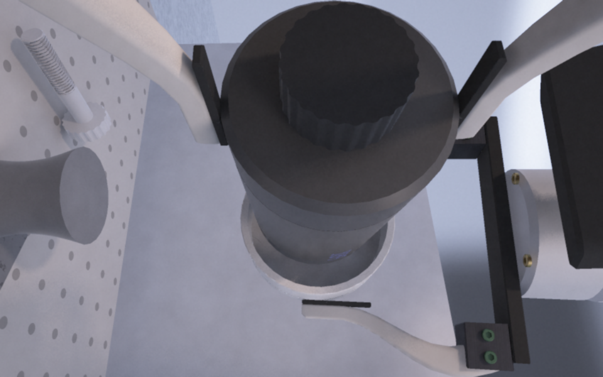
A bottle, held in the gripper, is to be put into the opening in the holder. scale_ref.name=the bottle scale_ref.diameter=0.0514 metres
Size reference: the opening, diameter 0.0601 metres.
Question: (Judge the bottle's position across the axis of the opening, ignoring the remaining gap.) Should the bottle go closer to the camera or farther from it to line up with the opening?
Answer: Closer

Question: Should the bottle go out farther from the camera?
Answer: No

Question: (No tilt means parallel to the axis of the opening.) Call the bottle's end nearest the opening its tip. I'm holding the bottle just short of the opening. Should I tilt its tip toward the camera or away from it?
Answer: Toward the camera.

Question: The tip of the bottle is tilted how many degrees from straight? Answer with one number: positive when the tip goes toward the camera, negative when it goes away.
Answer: -5°

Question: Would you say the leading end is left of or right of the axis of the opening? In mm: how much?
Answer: 1.6 mm left

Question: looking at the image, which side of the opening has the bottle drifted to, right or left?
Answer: left
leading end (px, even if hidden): (315, 203)
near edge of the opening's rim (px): (307, 285)
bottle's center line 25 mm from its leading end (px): (319, 186)
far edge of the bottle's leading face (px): (323, 152)
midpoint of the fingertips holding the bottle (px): (334, 135)
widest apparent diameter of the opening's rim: 140 px
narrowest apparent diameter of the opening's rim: 133 px
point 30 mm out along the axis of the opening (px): (322, 189)
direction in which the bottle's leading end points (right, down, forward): [-0.03, 0.29, 0.96]
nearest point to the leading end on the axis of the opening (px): (318, 212)
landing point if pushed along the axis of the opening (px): (315, 206)
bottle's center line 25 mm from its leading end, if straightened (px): (319, 180)
